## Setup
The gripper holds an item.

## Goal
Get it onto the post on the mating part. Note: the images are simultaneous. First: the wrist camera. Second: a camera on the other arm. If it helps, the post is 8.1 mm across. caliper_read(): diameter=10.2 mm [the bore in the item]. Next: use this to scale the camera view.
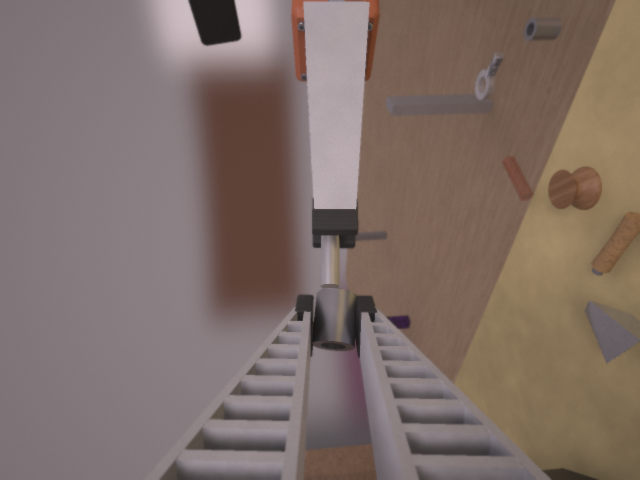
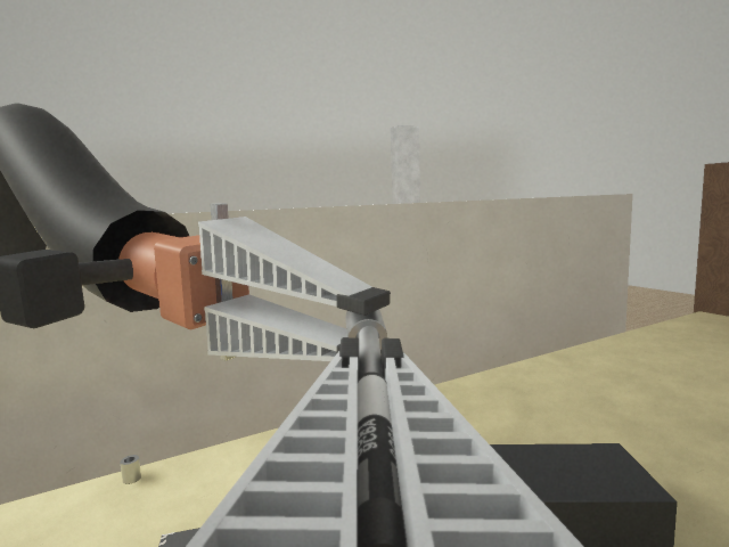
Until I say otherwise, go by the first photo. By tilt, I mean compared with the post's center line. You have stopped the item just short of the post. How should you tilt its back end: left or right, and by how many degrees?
Right, 4°

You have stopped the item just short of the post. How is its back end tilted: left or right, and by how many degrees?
Left, 4°
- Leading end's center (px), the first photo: (336, 295)
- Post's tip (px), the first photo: (330, 286)
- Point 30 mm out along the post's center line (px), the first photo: (329, 360)
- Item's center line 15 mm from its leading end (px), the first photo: (334, 330)
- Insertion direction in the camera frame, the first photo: [0.02, -0.92, 0.40]
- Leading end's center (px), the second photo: (367, 337)
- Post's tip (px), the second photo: (368, 335)
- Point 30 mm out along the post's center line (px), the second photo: (367, 311)
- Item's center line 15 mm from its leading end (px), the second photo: (364, 322)
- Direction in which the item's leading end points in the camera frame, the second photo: [0.08, 0.32, -0.95]
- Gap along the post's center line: 3.7 mm
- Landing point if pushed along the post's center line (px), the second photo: (367, 341)
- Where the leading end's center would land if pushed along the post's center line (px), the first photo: (336, 286)

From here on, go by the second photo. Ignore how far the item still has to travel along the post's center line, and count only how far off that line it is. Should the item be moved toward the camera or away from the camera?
toward the camera

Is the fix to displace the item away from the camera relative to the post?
No

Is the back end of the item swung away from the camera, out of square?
No

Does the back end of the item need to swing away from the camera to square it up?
Yes

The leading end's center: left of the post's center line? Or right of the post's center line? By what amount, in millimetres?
0.5 mm left
